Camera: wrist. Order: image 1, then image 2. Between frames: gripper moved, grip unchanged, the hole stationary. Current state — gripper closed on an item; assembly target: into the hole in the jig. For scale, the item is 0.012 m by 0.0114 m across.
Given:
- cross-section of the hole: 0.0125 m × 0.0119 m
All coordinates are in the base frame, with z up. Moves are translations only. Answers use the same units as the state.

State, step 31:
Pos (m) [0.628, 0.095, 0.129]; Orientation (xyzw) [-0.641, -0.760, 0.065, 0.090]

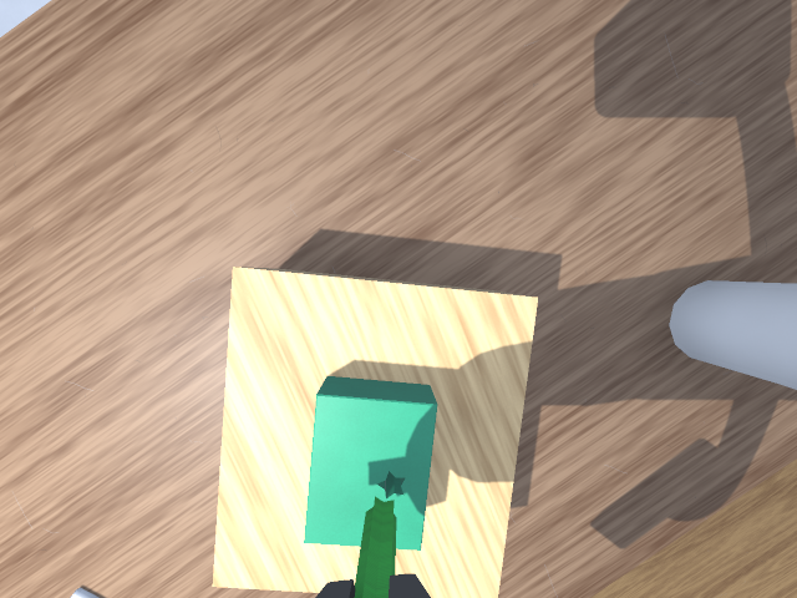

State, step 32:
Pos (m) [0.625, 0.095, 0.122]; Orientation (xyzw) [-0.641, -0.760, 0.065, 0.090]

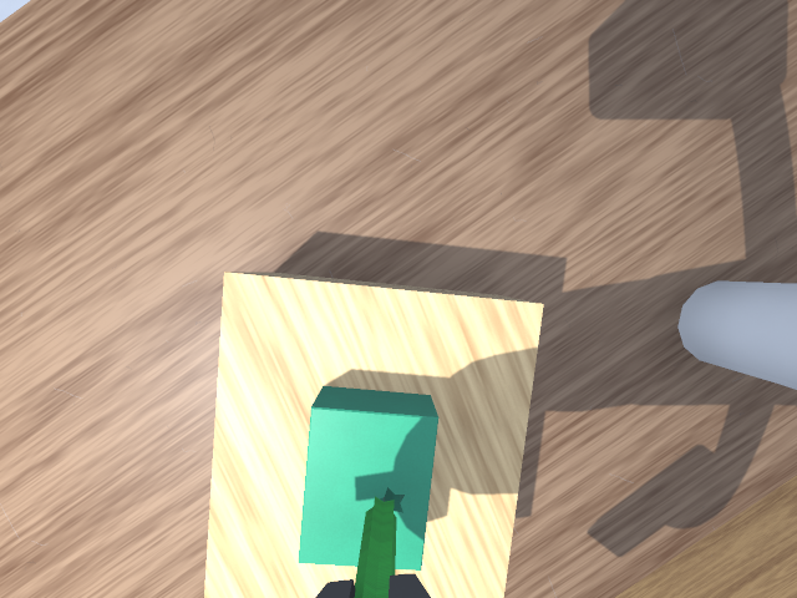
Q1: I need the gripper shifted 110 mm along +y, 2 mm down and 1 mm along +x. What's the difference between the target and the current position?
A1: [0.001, 0.110, -0.002]

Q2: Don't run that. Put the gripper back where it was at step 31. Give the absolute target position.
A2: [0.628, 0.095, 0.129]

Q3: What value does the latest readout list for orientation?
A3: [-0.641, -0.760, 0.065, 0.090]
